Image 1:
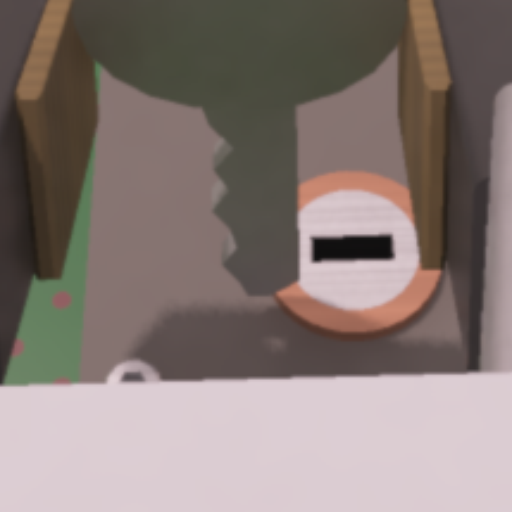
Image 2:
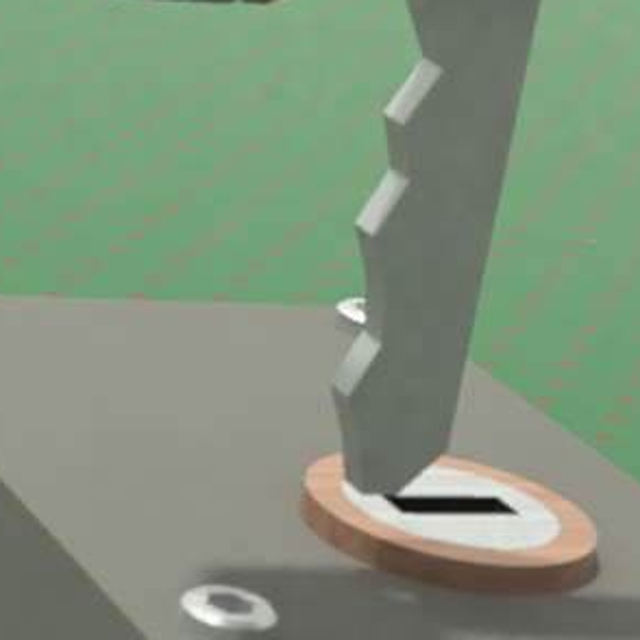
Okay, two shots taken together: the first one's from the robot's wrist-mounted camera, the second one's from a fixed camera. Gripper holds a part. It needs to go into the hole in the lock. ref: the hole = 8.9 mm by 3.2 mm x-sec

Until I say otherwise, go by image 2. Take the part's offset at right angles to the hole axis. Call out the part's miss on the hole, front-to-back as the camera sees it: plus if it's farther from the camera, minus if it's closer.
-10 mm
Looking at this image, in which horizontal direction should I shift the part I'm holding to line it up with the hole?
To the right.
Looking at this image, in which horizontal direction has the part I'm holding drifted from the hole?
To the left.
